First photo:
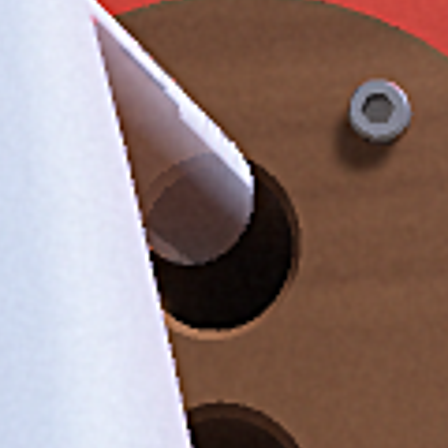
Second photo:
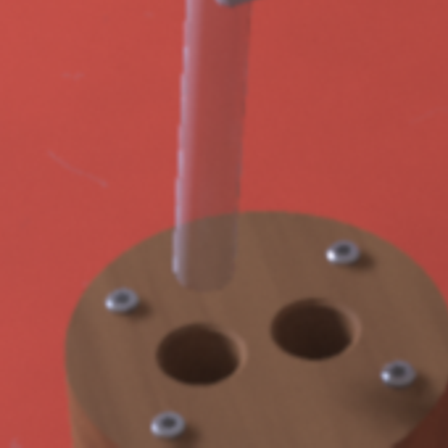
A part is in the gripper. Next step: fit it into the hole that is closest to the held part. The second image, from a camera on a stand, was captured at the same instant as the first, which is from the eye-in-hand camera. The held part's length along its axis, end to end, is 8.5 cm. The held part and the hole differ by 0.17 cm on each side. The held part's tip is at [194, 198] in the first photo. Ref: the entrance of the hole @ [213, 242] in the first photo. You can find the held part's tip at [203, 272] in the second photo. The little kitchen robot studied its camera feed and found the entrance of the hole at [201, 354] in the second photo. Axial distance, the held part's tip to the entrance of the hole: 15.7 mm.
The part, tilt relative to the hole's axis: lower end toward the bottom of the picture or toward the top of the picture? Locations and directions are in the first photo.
Up

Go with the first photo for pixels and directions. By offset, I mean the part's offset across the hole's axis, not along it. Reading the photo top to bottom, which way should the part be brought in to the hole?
Toward the top

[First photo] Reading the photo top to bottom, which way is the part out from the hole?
Toward the bottom

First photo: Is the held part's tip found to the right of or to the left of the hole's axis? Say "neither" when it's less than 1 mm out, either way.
Right
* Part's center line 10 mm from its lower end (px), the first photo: [153, 160]
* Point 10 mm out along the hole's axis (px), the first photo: [184, 201]
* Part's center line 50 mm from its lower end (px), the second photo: [217, 42]
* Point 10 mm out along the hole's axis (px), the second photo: [198, 309]
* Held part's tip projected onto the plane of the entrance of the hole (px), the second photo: [208, 342]
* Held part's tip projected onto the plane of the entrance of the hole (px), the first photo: [239, 263]

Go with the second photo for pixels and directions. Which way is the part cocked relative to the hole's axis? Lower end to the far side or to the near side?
Far side

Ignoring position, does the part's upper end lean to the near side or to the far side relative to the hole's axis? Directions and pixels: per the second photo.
Near side
